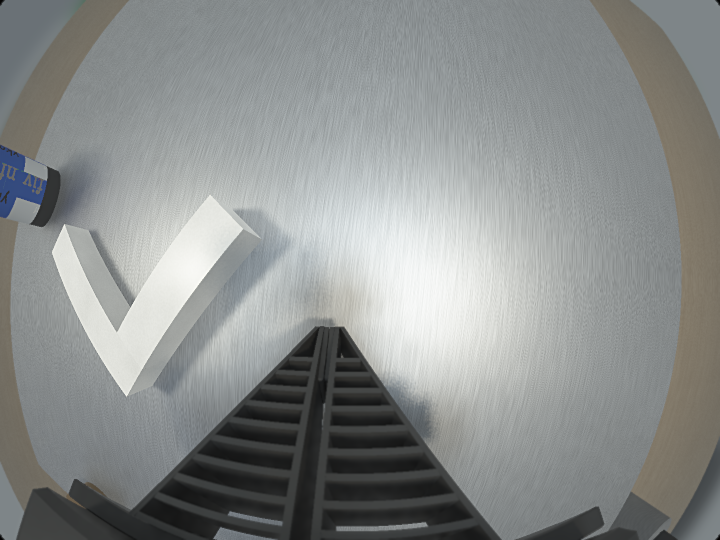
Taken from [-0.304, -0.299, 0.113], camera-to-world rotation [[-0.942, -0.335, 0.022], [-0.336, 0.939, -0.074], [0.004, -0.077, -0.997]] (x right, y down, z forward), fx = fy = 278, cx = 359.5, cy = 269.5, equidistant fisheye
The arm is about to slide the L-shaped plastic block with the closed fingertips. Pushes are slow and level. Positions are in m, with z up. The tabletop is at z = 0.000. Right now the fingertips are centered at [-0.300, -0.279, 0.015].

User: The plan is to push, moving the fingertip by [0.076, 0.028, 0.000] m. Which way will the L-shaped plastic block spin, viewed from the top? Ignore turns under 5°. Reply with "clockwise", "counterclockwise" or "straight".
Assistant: straight
